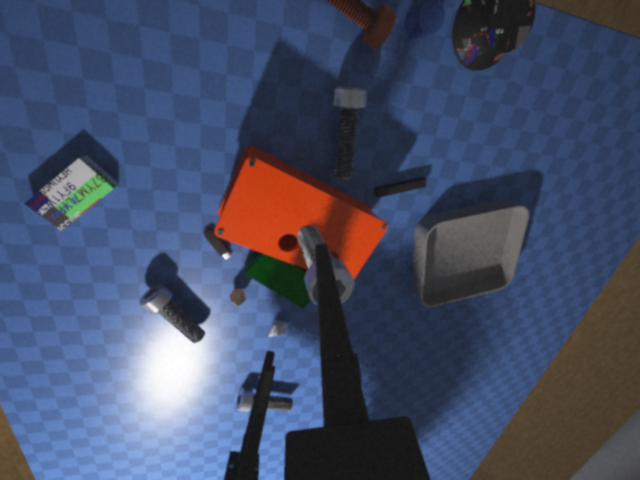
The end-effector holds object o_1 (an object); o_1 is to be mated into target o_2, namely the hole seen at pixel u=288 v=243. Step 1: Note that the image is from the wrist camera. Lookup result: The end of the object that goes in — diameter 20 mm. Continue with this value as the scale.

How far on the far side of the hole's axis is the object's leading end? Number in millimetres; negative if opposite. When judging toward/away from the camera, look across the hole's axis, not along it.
-17

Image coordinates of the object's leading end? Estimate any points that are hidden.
(308, 234)

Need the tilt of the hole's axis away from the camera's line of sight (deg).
28

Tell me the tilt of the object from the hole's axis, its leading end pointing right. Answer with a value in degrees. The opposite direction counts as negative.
0

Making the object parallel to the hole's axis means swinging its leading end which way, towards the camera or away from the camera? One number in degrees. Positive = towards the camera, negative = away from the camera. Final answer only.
0

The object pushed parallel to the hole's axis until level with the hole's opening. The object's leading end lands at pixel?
(302, 221)

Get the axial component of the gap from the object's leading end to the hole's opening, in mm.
28
